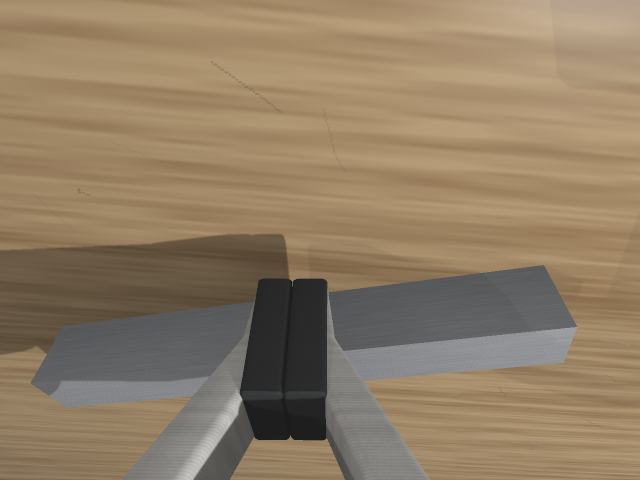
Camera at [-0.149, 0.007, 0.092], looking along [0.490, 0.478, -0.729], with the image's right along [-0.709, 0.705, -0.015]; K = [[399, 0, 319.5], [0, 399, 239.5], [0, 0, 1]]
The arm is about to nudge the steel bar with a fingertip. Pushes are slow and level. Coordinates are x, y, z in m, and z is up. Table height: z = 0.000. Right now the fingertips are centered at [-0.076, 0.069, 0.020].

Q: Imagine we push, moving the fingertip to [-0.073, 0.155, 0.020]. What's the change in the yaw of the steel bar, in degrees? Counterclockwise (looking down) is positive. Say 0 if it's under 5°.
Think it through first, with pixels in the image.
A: The push goes from [295, 307] to [447, 405].
In the image, it goes mostly right.
The center of mass is at [285, 342]. Projected to the push's height, it's at [283, 361].
The push's line passes above the center of mass.
Pushing right, above the center of mass, turns it clockwise.
Answer: -34

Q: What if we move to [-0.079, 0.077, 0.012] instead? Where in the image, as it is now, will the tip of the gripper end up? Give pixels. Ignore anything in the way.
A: [322, 295]

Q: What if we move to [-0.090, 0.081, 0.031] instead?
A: [360, 338]
